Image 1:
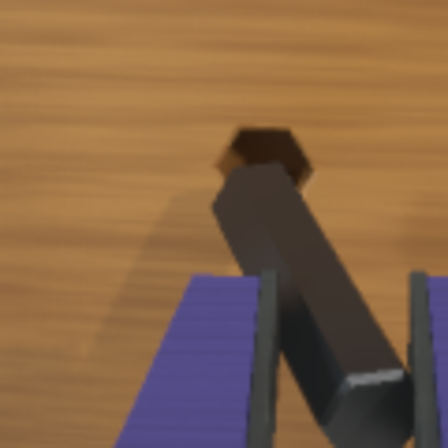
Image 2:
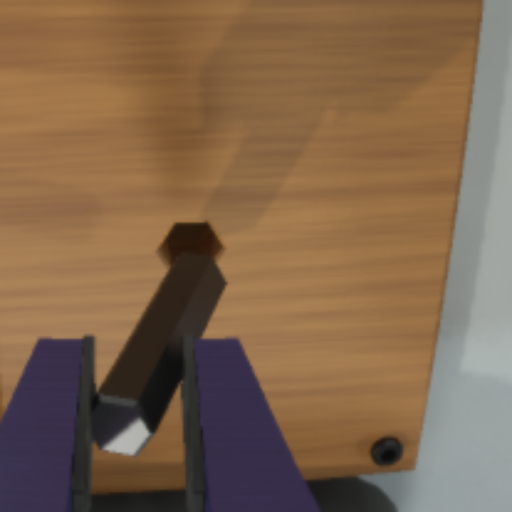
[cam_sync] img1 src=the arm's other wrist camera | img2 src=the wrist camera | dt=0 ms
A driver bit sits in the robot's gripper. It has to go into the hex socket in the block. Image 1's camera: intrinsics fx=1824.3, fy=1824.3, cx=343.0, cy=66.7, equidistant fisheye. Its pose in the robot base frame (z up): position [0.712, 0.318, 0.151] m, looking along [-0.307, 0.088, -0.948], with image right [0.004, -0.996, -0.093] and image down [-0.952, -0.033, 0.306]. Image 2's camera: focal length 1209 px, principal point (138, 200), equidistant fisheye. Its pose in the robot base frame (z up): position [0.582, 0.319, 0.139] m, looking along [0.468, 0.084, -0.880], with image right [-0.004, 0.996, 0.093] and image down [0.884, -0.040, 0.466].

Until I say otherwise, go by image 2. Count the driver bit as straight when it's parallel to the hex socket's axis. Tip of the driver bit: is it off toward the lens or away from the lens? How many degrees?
Away from the lens, 10°
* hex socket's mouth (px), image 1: (264, 170)
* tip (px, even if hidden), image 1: (255, 199)
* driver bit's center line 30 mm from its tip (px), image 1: (363, 396)
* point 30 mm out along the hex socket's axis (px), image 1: (205, 330)
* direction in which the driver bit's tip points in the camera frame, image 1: [-0.27, -0.36, 0.89]
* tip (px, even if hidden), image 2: (197, 277)
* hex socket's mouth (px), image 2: (191, 248)
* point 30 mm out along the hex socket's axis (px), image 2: (229, 395)
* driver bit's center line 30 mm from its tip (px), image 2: (125, 412)
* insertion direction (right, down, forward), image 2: [-0.09, -0.47, 0.88]
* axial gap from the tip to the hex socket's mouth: 7 mm
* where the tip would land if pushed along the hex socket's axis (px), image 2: (189, 249)
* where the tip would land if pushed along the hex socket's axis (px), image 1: (266, 170)

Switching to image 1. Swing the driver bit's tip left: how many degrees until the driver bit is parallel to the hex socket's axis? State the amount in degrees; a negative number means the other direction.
-21

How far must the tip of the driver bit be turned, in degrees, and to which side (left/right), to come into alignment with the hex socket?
21 degrees, right
